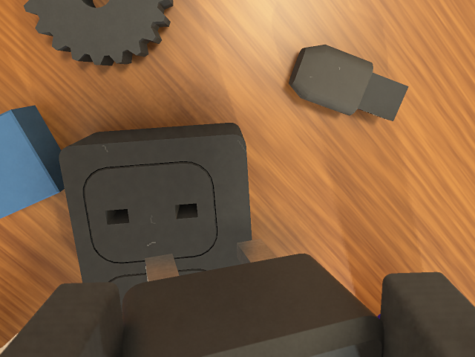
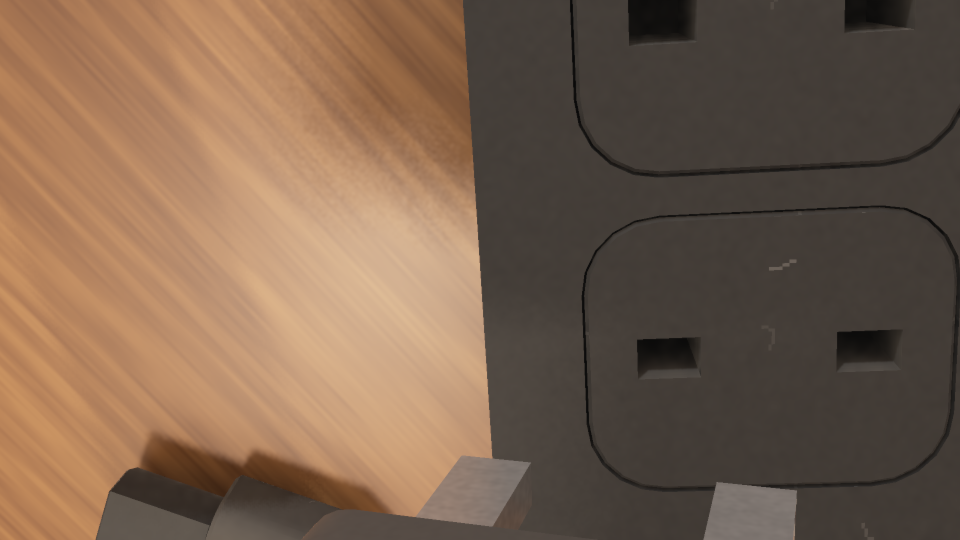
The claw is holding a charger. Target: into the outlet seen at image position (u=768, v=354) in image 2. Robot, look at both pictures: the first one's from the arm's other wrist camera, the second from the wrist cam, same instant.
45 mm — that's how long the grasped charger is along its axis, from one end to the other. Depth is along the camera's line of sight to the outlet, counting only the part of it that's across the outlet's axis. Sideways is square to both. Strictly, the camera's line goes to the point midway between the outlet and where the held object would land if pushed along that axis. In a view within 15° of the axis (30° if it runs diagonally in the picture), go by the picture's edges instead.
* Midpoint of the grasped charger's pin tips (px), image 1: (205, 254)
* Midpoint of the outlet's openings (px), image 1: (151, 213)
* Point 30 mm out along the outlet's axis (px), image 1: (131, 257)
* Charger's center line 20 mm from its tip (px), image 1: (226, 298)
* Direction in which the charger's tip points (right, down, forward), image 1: [-0.30, -0.23, 0.93]
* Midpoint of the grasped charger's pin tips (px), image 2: (622, 491)
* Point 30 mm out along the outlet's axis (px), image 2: (835, 473)
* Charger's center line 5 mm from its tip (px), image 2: (611, 519)
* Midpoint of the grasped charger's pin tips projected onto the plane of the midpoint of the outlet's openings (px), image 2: (605, 361)
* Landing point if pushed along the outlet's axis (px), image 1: (208, 209)
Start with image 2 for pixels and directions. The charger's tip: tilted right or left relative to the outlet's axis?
Right
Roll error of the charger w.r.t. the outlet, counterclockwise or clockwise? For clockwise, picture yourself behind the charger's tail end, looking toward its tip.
Clockwise
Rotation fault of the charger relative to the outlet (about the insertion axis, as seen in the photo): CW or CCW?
CW
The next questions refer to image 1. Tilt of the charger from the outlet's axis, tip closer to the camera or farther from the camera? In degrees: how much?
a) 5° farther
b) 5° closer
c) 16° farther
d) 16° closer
a
